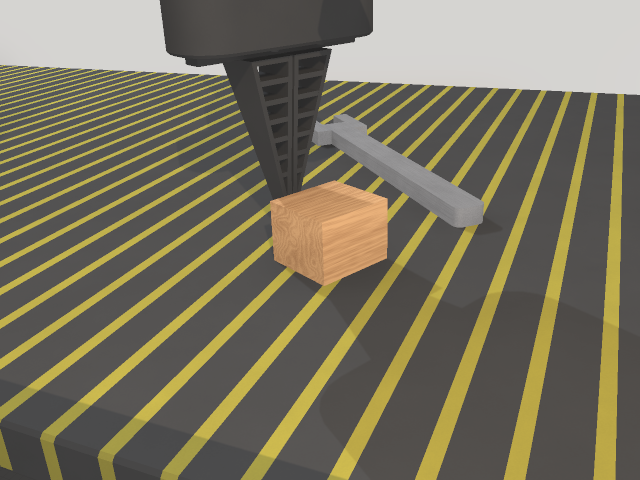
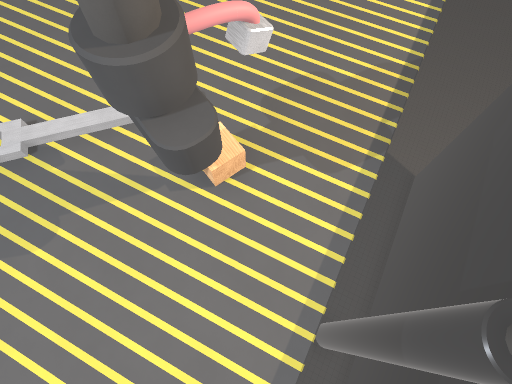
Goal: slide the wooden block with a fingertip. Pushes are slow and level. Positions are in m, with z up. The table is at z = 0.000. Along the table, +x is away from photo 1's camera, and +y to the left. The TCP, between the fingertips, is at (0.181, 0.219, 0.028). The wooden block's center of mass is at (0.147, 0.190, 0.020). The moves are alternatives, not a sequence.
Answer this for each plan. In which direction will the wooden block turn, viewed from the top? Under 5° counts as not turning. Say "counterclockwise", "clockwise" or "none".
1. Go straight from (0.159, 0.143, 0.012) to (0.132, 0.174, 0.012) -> clockwise
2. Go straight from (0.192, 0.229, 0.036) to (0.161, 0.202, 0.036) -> none
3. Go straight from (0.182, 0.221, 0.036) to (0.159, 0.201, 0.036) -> none
